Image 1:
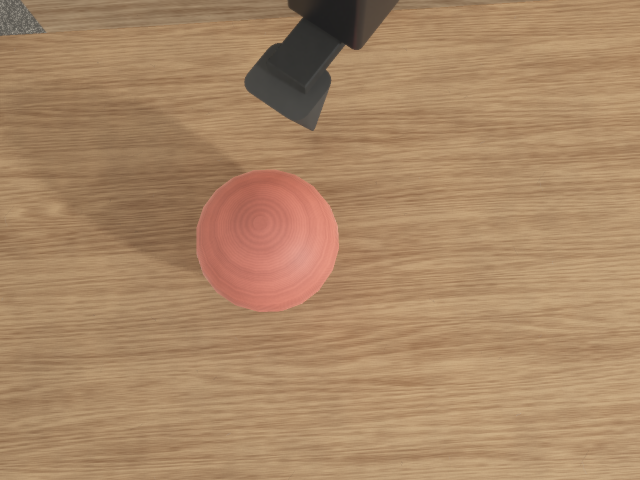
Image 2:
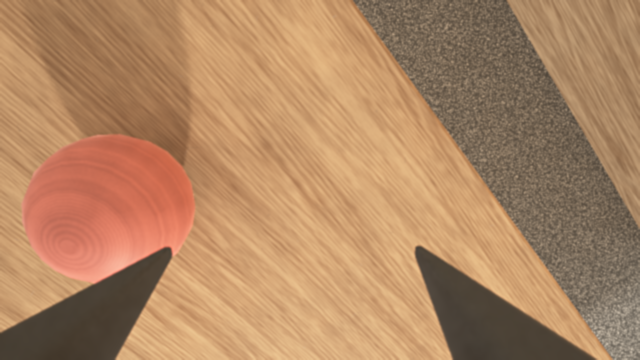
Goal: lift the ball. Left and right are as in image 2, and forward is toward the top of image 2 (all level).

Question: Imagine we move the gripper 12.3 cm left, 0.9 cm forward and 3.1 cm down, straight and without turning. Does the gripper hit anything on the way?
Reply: Yes.

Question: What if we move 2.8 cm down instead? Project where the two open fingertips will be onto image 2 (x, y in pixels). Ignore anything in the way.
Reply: (197, 216) and (398, 215)

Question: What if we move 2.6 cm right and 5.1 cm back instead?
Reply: (253, 354) and (465, 354)
